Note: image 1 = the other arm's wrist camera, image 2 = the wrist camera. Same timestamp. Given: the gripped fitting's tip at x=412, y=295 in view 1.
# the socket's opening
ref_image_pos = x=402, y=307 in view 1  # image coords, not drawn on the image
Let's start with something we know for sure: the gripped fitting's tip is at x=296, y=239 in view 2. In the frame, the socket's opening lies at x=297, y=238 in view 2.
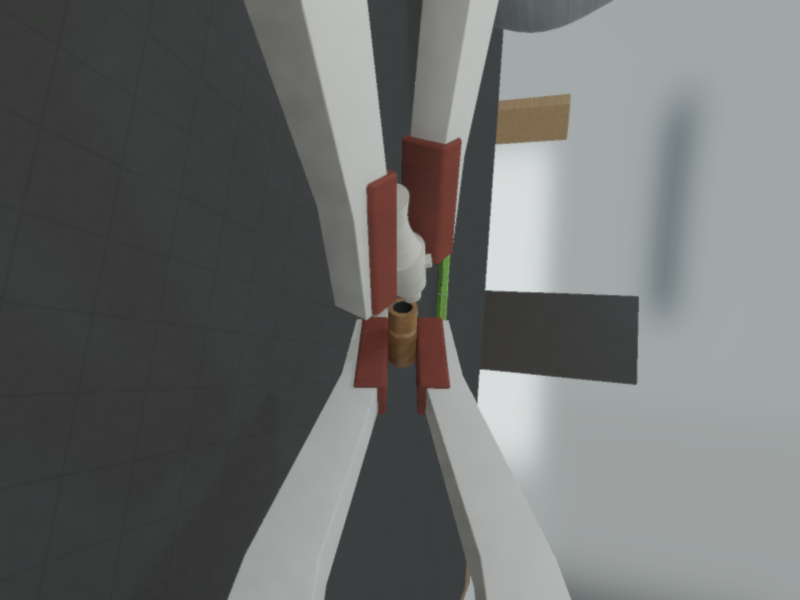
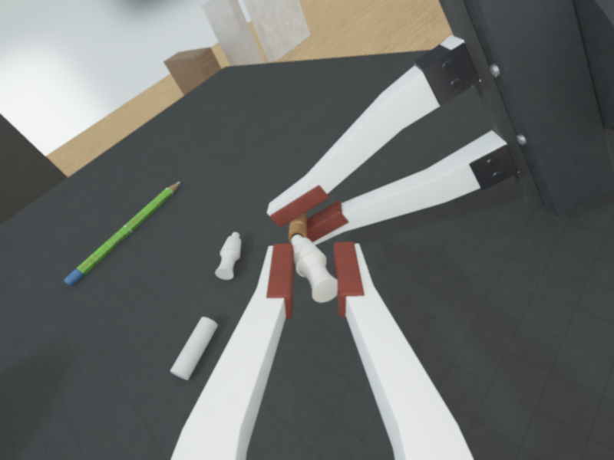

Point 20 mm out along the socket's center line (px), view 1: x=403, y=252
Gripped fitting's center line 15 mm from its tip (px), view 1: x=402, y=263
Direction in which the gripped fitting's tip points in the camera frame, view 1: [0.20, 0.58, 0.79]
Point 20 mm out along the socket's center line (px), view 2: x=296, y=263
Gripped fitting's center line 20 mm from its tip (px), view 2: x=311, y=264
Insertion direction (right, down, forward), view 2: [0.00, -0.56, 0.83]
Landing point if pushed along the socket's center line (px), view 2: x=297, y=232
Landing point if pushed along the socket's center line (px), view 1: x=411, y=310
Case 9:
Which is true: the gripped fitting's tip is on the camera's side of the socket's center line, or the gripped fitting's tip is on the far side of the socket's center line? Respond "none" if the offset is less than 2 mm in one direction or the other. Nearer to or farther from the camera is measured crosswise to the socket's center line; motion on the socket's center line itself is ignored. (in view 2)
Camera's side
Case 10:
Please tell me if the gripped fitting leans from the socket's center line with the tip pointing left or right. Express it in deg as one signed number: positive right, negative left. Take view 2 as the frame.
-20
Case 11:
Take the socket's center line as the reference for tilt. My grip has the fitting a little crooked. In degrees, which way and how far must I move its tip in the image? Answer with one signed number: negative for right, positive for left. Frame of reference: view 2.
-20°
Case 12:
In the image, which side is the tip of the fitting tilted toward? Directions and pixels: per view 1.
Right
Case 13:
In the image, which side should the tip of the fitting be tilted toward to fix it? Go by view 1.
Left
